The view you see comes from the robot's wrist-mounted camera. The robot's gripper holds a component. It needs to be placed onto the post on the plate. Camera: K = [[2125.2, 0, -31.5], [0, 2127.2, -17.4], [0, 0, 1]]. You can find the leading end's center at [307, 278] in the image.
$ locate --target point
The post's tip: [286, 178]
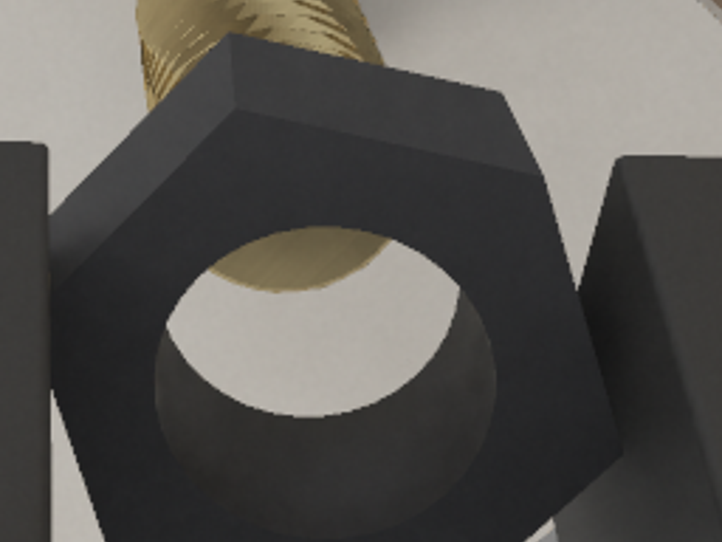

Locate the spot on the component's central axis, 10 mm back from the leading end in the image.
[318, 355]

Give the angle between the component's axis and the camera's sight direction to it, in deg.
23

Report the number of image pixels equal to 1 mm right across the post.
17.0

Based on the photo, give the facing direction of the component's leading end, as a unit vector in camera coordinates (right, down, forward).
[0.09, -0.25, 0.96]

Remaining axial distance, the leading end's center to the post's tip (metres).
0.0104 m

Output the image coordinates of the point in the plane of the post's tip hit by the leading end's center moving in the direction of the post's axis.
[287, 200]

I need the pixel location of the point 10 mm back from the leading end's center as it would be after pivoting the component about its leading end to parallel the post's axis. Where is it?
[329, 367]

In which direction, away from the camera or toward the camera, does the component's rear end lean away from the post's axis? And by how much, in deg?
5 degrees toward

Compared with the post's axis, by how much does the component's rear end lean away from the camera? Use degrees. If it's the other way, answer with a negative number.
-5

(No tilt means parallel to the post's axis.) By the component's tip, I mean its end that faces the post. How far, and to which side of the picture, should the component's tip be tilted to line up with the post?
2° to the left

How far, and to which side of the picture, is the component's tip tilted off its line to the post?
2° to the right

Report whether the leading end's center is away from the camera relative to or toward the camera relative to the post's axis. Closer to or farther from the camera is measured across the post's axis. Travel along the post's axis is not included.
away

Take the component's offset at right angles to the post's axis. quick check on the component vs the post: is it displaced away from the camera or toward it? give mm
away from the camera, 1.4 mm
